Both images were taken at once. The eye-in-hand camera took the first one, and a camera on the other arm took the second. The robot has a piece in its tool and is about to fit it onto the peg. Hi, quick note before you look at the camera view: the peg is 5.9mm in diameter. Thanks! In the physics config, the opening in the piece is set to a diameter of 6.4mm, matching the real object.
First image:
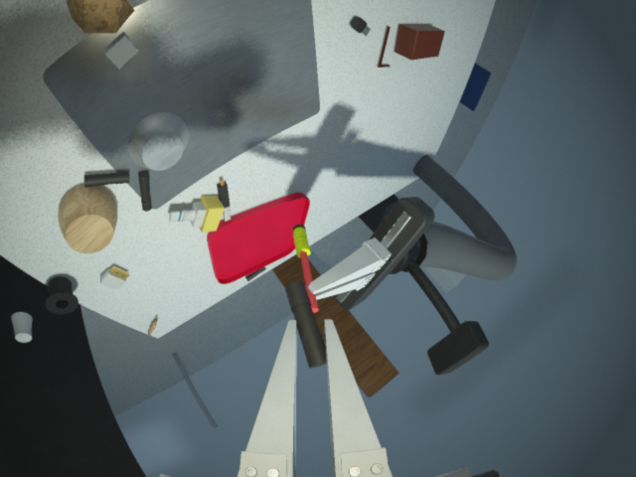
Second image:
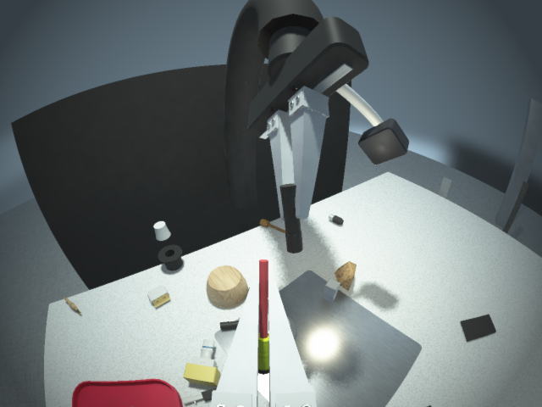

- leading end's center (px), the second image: x=294, y=249
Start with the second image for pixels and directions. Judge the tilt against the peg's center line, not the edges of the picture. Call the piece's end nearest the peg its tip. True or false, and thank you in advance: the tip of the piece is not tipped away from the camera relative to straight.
False
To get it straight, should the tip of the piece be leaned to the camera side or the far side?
Lean it 14.3° to the camera side.
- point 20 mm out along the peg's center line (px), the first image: x=319, y=335
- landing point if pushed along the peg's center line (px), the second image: x=294, y=252
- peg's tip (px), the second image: x=263, y=260
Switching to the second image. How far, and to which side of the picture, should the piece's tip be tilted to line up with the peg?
6.3° to the left
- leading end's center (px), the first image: x=294, y=286
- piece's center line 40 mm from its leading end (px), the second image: x=289, y=197
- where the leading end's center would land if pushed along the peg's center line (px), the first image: x=294, y=284
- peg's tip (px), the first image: x=314, y=310
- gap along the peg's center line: 1.7 mm
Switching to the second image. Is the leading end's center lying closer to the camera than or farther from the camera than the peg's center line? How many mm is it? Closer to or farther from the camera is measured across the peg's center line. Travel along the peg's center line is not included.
farther, 26.7 mm
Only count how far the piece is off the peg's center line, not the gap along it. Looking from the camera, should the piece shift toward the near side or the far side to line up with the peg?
Near side
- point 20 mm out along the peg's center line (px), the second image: x=263, y=229
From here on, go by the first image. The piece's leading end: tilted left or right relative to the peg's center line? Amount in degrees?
left, 8.1°
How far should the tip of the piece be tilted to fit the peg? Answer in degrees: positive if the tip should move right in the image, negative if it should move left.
+8.1°
